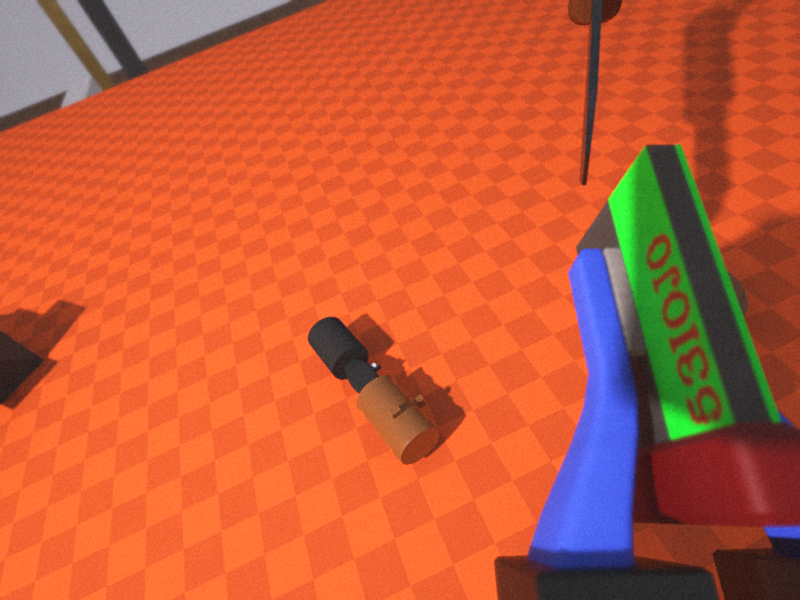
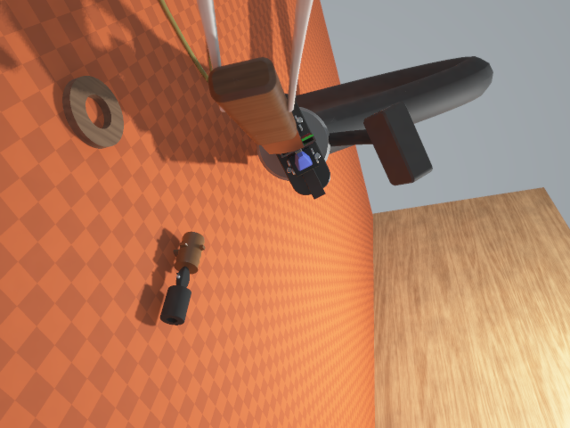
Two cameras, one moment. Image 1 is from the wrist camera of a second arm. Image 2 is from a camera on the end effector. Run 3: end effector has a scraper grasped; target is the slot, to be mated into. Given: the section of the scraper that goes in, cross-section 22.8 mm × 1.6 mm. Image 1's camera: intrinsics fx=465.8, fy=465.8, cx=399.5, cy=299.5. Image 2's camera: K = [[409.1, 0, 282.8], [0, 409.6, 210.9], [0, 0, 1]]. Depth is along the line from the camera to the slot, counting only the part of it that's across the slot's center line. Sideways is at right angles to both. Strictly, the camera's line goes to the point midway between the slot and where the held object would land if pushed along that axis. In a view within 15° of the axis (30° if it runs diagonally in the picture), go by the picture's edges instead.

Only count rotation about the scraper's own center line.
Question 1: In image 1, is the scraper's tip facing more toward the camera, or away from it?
Toward
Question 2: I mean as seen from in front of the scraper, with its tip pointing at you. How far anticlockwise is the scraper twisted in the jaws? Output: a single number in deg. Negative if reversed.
-9
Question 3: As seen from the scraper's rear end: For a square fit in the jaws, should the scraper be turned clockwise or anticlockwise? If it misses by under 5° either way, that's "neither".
Clockwise
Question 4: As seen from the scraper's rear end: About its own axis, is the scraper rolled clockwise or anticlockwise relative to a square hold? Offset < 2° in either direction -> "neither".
Anticlockwise
